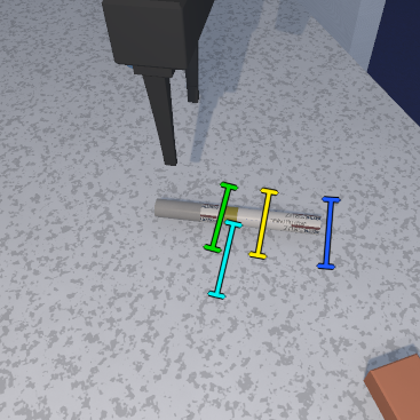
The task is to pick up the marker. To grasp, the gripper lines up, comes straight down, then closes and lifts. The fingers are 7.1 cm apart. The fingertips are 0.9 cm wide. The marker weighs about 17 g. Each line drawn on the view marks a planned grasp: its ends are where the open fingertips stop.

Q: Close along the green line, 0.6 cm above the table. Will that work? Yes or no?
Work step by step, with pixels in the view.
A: Open fingertips: (212, 248) and (229, 186)
Way in: clear.
The fingers overlap it by 1.0 cm from their tips.
Width at the pads: 1.5 cm
Once gripped, the pads press on it head-on.
Weight: about 17 g
Center of mass: (236, 216), 1.3 cm horizontally from the middle of where it's gripped
The pads can hold that.
Answer: Yes
